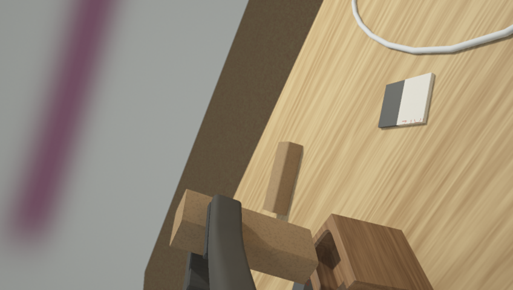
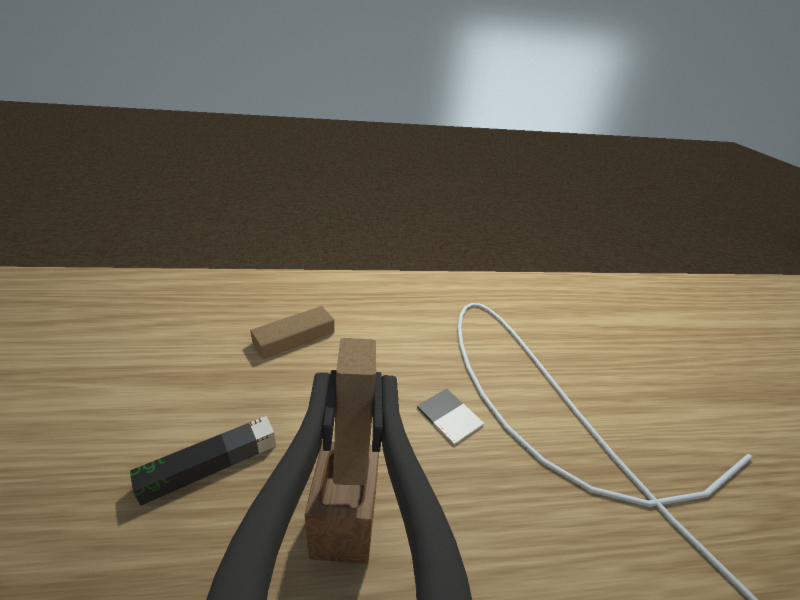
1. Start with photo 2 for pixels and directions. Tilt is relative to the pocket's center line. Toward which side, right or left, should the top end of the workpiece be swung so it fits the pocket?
left

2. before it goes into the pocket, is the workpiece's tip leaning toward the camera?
yes

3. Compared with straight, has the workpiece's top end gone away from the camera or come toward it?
Away

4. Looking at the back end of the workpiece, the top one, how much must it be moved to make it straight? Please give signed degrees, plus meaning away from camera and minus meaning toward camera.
-7°

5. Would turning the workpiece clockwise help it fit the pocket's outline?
Yes.

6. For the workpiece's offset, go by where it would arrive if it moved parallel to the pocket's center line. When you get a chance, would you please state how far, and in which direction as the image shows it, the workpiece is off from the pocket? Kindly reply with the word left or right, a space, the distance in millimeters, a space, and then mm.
right 2.3 mm
